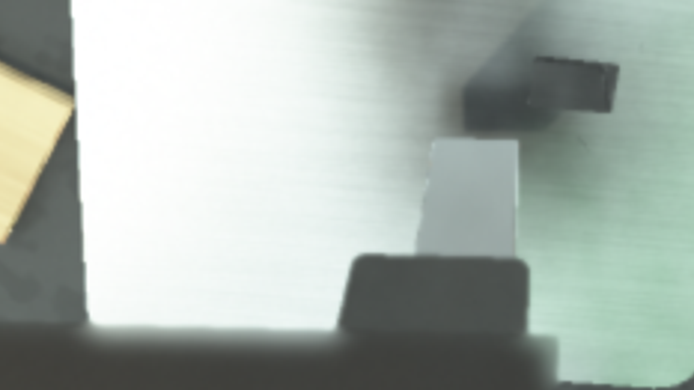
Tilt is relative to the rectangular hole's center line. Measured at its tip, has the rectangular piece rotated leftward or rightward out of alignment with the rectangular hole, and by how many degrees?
Rightward, 2.6°
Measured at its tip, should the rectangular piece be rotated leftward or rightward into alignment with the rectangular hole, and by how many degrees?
Leftward, 2.6°
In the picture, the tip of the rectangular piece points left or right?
right
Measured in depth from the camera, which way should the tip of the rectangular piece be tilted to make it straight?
Toward the camera
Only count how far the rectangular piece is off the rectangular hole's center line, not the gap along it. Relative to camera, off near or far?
Far
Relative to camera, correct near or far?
Near
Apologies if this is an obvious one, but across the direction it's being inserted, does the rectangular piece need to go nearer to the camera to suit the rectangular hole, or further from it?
nearer
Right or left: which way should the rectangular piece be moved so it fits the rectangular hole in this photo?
right
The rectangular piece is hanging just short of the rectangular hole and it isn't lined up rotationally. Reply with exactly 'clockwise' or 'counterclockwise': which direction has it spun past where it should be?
counterclockwise
